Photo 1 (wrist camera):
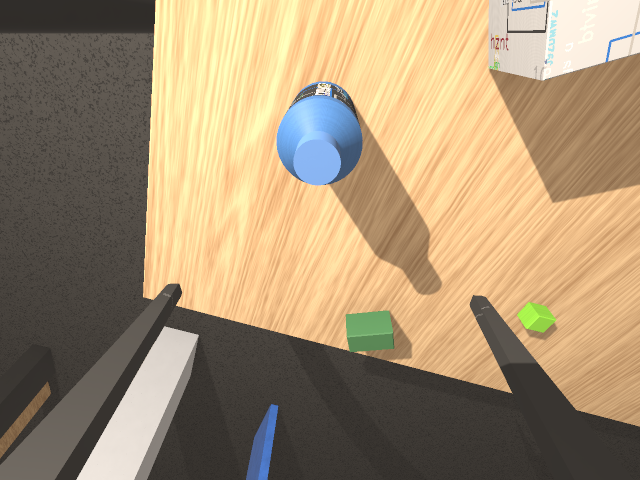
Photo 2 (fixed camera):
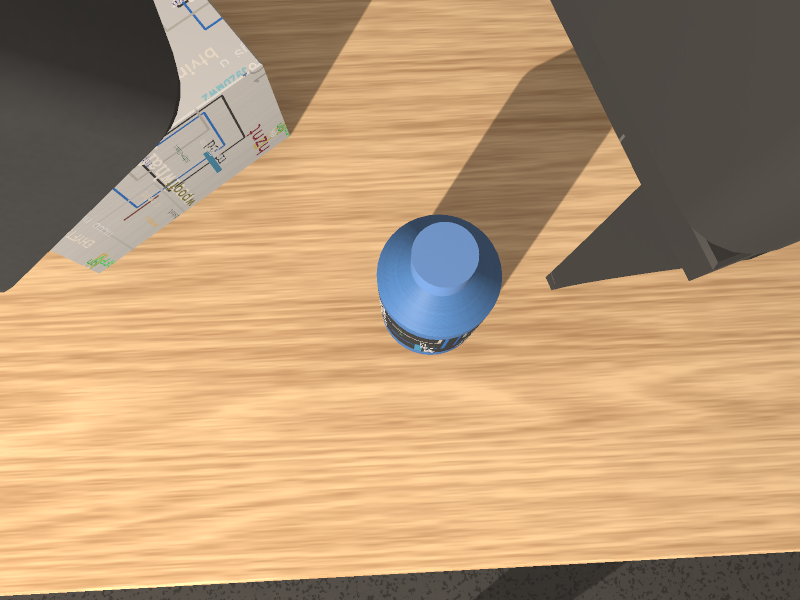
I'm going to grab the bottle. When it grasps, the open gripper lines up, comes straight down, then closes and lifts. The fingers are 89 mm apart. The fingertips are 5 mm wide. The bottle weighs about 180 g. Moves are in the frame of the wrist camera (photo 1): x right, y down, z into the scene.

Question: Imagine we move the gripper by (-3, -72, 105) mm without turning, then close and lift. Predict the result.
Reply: It's held firmly, and lifts cleanly.
